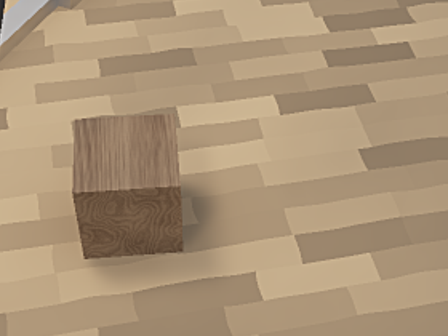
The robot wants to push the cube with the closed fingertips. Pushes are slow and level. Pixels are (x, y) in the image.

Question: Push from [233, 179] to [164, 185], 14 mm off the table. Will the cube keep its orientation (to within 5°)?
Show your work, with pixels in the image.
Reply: In the image, it goes mostly left.
The center of mass is at [129, 186]. Projected to the push's height, it's at [131, 202].
The push's line passes above the center of mass.
Pushing left, above the center of mass, turns it counterclockwise.
Answer: No.
